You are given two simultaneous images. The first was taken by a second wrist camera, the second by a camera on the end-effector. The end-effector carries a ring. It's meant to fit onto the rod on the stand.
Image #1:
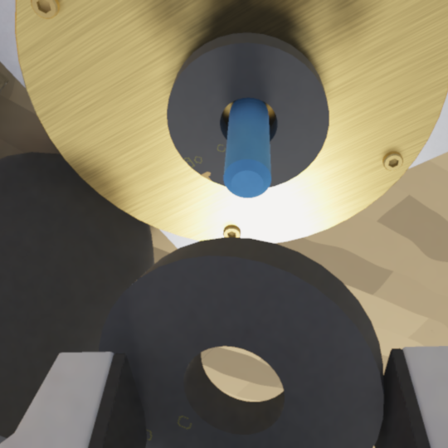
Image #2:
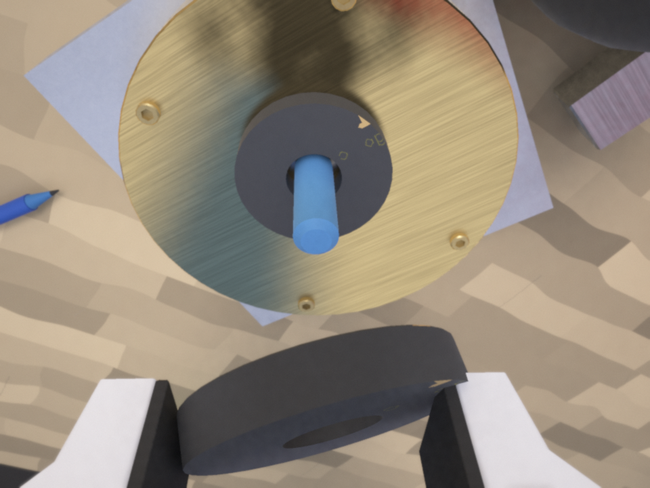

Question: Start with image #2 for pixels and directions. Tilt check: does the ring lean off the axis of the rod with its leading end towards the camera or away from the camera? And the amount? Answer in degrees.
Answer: towards, 22°

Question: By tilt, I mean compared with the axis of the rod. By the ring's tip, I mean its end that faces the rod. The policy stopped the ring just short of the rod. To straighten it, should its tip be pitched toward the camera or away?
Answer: Its tip should be pitched away from the camera.

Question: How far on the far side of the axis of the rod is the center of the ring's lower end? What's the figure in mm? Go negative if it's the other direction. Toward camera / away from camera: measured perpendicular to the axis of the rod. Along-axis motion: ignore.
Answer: -6.0

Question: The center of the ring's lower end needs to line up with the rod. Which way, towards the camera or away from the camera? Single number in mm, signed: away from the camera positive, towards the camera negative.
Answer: +6.0
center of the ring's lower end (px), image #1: [246, 361]
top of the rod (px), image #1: [247, 184]
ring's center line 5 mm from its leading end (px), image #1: [238, 379]
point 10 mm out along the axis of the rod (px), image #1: [246, 208]
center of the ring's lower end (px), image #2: [320, 383]
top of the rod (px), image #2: [316, 241]
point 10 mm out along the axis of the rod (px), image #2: [317, 267]
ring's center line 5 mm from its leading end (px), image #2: [327, 411]
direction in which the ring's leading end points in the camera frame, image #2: [-0.26, -0.84, 0.47]
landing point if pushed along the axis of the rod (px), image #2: [314, 222]
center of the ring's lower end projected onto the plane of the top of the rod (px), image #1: [249, 203]

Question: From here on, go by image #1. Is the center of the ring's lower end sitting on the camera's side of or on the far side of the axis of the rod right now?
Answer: far side

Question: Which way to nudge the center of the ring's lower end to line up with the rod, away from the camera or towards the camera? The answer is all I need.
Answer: towards
